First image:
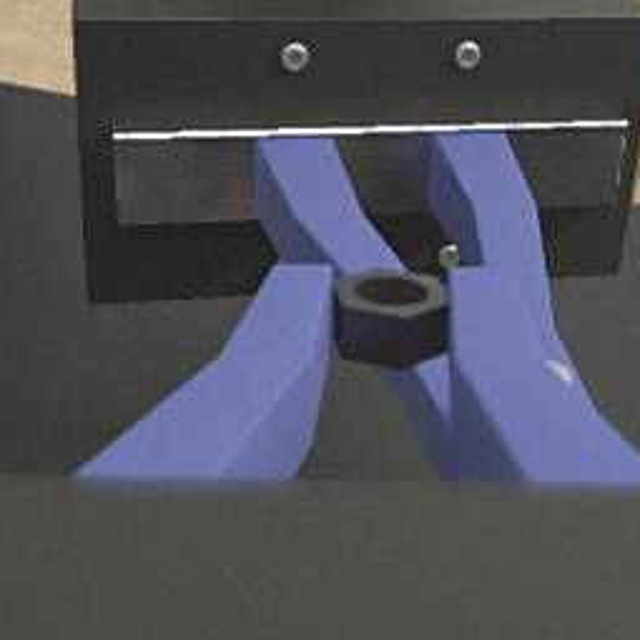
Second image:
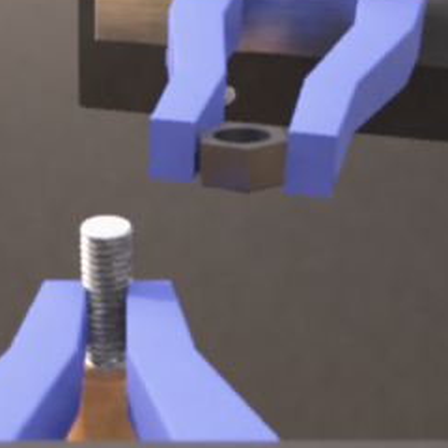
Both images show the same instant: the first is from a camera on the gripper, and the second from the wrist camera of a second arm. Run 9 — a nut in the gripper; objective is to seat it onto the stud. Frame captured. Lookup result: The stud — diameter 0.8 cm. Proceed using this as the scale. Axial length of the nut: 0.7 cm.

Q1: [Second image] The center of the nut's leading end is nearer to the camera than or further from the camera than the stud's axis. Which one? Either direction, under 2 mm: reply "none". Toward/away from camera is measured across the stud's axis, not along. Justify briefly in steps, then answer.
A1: The second image: leading end at (241, 178), stud at (106, 225)
The first image: leading end at (388, 344), stud at (540, 370)
Let g be the gap along the axis, d the offset away from the second image's camera, and s the offset to the right in the second image
s ≈ 20.6 mm
In the second image it looks 7.1 mm out along the axis: 0.91 g + 0.41 d - 0.03 s = 7.1
In the first image it looks 1.8 mm out along the axis: 0.92 g - 0.38 d - 0.12 s = 1.8
Solving: g = 6.5 mm, d = 4.4 mm
Final answer: Further
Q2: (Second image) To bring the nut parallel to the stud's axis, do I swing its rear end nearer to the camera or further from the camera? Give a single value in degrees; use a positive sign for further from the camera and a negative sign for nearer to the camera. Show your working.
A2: If it were straight, the nut would be seen about 69° from end-on
It's seen about 72° from end-on
Its rear end leans 72 - 69 = 3° further from the camera, so its leading end points nearer to the camera
Final answer: -3
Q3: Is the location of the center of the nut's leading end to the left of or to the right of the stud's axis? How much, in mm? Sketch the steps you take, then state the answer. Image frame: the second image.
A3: Leading end at (241, 178), stud at (106, 225)
Gap along the axis ≈ 6.5 mm
Pushed straight on, it lands at (239, 217)
Its miss has a component of 132.5 px to the right
Scale that way ≈ 6.45 px/mm
Offset = 132.5 / 6.45 = 20.5 mm
Final answer: 20.5 mm right
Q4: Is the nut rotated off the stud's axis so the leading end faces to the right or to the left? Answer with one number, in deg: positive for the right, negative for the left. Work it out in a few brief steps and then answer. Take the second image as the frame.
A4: Leading end at (241, 178)
10 mm back along its center line: (242, 114)
If it were straight, that would be at (244, 115)
The difference has a component of 2.0 px to the left
At about 6.71 px/mm, that's 2.0 / 6.71 = 0.3 mm
Its rear end leans asin(0.3 / 10) = 2° that way, so its leading end points to the right
Final answer: 2
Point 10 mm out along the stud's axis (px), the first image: (545, 296)
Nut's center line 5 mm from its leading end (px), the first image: (390, 305)
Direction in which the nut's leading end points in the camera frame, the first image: [-0.07, 0.94, 0.33]
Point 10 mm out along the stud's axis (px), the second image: (105, 164)
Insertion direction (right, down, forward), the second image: [0.00, 0.91, 0.42]
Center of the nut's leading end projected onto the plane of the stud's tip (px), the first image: (386, 394)
